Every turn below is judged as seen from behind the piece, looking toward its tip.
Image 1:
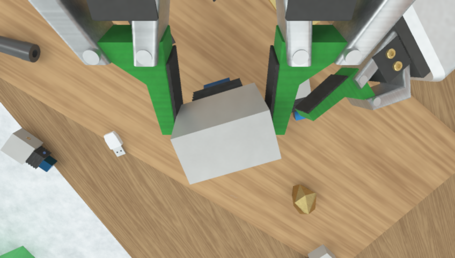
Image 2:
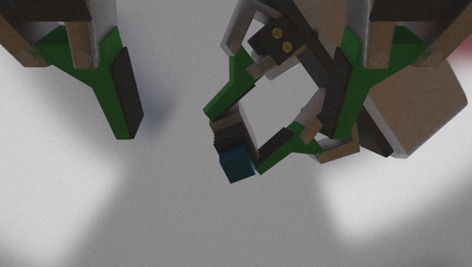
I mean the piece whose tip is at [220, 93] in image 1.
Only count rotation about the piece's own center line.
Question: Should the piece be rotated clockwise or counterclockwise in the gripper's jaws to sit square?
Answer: clockwise
